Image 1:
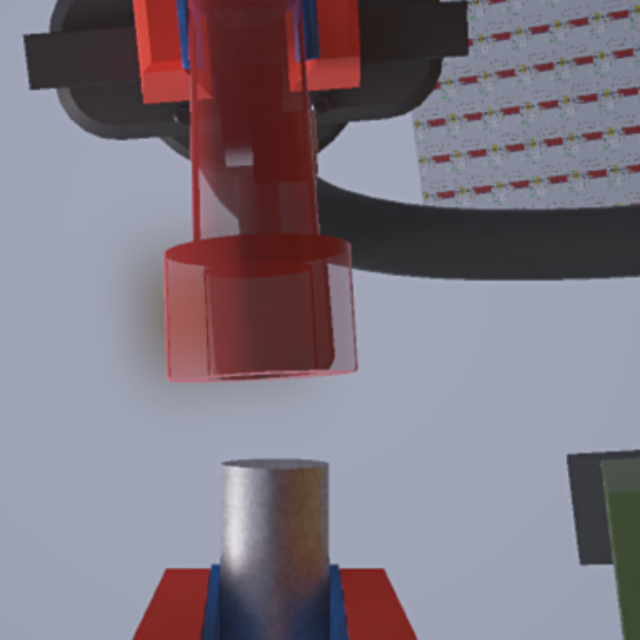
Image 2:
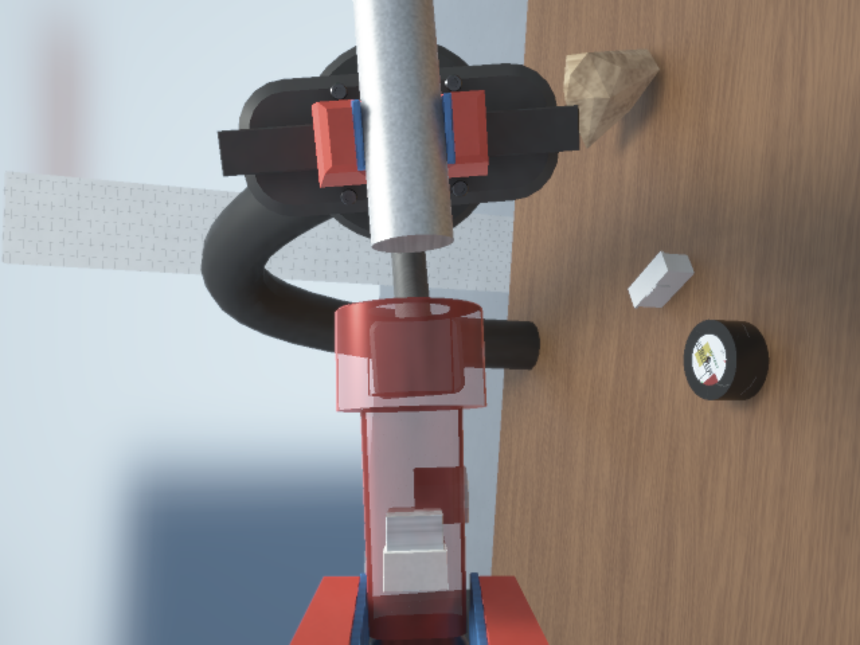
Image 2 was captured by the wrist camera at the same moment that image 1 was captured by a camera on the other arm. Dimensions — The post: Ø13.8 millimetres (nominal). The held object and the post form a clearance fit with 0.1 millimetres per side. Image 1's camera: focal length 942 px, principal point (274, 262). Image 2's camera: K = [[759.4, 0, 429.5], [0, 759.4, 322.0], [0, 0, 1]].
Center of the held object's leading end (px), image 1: (263, 376)
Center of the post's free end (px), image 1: (274, 463)
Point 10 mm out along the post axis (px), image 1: (274, 384)
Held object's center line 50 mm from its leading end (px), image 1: (245, 9)
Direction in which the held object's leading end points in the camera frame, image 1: [0.05, 0.99, -0.16]
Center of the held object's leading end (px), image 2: (409, 310)
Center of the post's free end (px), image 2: (412, 244)
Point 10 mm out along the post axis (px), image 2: (417, 303)
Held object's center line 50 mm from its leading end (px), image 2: (418, 625)
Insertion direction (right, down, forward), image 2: [-0.08, -0.99, 0.11]
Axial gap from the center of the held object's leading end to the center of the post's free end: 11.0 mm
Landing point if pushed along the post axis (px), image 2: (403, 245)
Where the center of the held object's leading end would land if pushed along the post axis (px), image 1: (263, 463)

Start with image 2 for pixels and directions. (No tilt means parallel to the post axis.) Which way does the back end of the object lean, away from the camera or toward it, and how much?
Toward the camera, 3 degrees.

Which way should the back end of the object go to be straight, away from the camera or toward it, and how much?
Away from the camera, 3 degrees.

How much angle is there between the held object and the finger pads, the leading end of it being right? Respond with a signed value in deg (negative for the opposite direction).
-2

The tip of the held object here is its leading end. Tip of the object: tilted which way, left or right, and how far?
3° to the right

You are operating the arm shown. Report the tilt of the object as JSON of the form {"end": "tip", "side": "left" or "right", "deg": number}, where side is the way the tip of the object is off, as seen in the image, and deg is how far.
{"end": "tip", "side": "right", "deg": 3}

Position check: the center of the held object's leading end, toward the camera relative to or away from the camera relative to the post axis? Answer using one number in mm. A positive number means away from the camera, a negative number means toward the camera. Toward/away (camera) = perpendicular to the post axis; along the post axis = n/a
0.9

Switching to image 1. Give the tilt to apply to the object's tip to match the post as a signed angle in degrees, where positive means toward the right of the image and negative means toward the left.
-3°

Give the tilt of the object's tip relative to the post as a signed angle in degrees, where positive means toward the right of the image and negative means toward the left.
+3°
